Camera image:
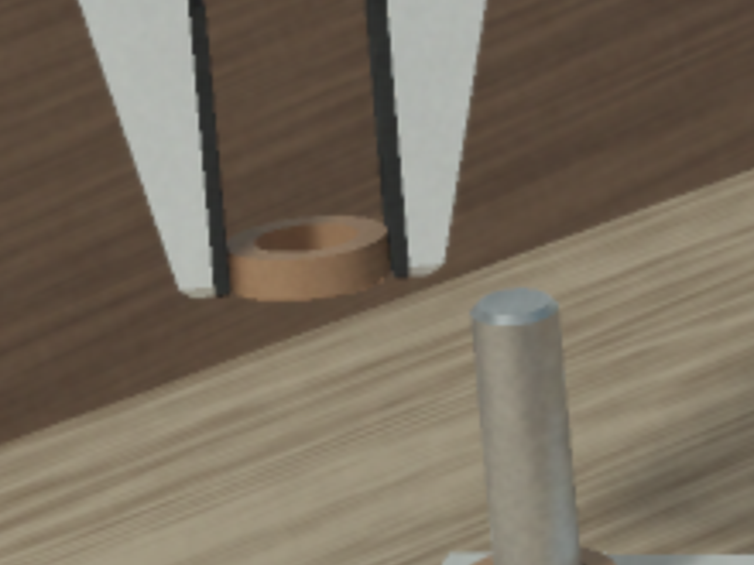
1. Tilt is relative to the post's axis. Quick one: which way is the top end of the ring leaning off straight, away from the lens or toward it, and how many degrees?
Away from the lens, 5°
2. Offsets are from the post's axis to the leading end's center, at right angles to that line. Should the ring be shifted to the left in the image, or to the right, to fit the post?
It should be shifted to the right.
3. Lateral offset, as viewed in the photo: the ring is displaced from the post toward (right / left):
Left
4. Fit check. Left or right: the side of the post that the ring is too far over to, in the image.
Left
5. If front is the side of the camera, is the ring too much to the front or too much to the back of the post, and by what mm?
Too much to the front, 2.6 mm.
